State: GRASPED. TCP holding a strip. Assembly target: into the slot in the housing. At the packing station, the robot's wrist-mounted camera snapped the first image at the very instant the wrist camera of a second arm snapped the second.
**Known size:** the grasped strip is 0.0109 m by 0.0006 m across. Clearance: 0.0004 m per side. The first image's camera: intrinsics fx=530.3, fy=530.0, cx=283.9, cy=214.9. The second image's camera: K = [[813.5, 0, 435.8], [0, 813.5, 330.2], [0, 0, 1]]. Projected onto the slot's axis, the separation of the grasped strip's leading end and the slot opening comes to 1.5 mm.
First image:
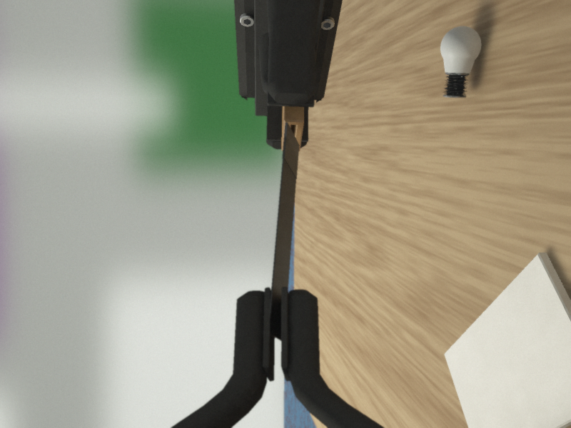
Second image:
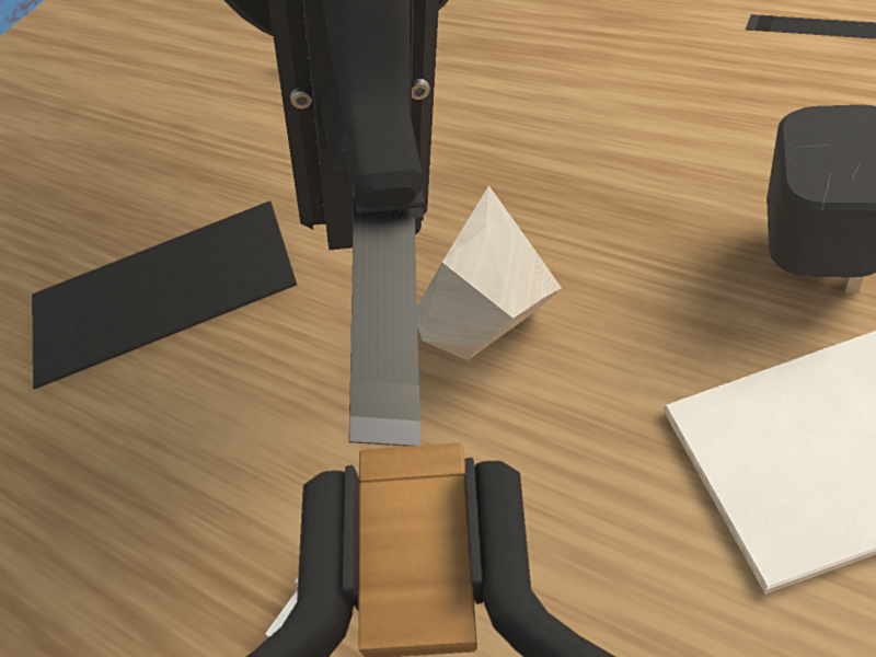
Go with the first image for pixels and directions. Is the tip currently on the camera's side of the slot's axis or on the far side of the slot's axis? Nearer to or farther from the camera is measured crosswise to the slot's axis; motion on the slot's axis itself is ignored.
Camera's side
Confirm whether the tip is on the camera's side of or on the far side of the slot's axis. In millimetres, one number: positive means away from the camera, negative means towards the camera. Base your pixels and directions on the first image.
-4.1
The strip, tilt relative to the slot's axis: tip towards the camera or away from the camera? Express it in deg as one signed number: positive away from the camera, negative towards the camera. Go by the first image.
-1
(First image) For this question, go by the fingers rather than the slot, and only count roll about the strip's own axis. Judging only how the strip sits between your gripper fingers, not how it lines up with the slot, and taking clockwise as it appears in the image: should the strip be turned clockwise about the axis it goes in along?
Yes
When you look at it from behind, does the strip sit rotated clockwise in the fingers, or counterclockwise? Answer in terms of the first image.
counterclockwise
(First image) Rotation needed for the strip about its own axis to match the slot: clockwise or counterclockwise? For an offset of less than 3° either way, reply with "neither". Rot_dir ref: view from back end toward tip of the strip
Clockwise
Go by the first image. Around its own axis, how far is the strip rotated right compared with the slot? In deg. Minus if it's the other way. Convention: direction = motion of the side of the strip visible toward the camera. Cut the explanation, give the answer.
-19
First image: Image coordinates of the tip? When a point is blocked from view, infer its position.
[292, 134]
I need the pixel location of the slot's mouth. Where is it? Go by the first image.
[292, 137]
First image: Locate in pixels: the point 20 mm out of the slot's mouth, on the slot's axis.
[292, 207]
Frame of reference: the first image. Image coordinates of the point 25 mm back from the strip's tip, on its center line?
[285, 225]
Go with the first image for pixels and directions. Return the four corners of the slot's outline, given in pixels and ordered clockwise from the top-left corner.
[291, 125], [296, 125], [293, 149], [288, 148]
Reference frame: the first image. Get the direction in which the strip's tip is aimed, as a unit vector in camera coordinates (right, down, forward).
[0.08, -0.92, 0.38]
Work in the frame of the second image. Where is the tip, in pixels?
[385, 444]
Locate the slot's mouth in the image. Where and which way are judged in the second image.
[412, 451]
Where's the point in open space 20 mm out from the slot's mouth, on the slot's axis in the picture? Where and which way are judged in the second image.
[408, 337]
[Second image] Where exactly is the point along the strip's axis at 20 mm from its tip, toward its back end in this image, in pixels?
[384, 327]
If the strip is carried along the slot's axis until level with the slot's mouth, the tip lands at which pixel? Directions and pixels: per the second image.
[385, 453]
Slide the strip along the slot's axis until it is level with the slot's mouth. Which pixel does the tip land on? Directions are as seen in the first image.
[292, 129]
